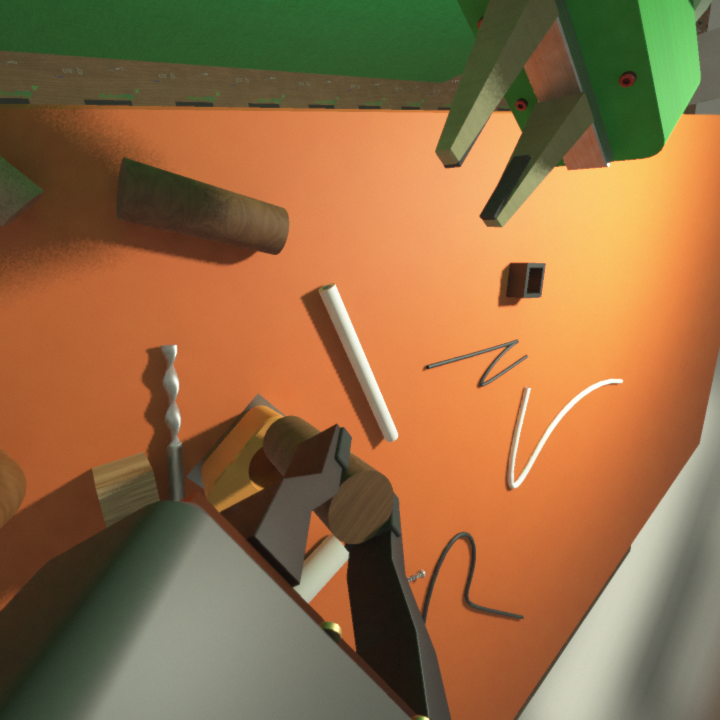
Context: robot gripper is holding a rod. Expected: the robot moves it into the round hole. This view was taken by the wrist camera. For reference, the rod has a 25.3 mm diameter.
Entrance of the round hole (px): [274, 467]
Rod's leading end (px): [288, 440]
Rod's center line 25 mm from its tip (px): [307, 457]
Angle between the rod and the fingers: 36 degrees
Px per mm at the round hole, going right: 2.0
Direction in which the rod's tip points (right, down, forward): [-0.50, -0.12, 0.86]
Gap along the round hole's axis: 9.0 mm

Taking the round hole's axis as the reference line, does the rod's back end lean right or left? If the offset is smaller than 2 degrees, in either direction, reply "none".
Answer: Right

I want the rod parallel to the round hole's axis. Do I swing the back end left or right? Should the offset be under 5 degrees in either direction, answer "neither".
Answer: neither

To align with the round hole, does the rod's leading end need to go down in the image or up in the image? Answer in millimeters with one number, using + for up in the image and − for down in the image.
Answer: -15.6

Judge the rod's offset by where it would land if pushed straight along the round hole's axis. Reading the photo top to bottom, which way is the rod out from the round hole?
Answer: Toward the top

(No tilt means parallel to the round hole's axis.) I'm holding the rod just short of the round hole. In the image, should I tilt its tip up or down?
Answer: Down
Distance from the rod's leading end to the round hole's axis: 16.3 mm
